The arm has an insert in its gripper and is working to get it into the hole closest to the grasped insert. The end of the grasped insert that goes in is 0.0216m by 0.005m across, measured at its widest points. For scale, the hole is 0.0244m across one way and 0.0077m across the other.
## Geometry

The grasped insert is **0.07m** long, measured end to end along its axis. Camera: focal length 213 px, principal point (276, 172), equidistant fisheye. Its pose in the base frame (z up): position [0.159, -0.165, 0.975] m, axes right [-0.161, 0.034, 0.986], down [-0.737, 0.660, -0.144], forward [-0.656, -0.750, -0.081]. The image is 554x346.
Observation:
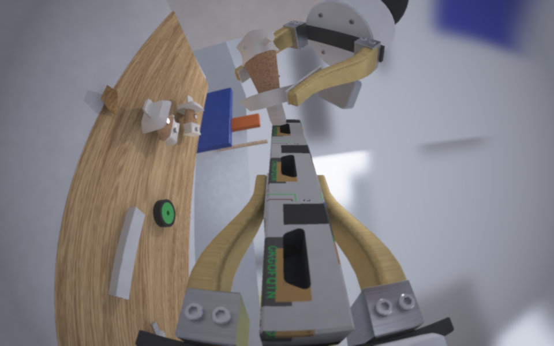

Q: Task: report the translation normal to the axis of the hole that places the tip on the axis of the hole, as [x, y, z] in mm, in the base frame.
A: [-0.9, -0.5, 4.9]

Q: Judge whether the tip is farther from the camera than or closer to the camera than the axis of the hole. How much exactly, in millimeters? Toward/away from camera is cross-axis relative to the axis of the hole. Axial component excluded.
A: Can't tell exactly from this view: probably between 10 mm closer and 1 mm farther. A closer look or another angle would help.

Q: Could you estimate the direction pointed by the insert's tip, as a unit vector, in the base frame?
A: [-0.93, 0.35, 0.11]

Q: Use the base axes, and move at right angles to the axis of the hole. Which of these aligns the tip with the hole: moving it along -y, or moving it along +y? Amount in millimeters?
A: Unclear from this view: somewhere between 7 mm -y and 4 mm +y. A closer look or another angle would help.

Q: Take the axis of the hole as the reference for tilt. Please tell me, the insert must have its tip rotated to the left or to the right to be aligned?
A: To the left.

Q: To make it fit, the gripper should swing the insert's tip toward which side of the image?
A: Left

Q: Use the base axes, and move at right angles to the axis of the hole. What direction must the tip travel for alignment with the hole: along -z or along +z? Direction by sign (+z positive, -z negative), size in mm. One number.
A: 5

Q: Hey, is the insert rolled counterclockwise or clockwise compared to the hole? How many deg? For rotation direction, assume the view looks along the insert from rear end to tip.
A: 27° counterclockwise

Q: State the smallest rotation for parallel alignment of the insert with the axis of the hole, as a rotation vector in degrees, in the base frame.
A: [-4, -15, 11]

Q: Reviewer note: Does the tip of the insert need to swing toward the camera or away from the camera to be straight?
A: The tip needs to swing 11° away from the camera.
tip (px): (278, 124)
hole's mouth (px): (285, 128)
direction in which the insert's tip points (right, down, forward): [0.27, 0.90, 0.34]
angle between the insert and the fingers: 71°
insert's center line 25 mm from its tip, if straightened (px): (278, 92)
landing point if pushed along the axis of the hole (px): (278, 128)
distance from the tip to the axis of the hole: 5 mm
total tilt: 19°
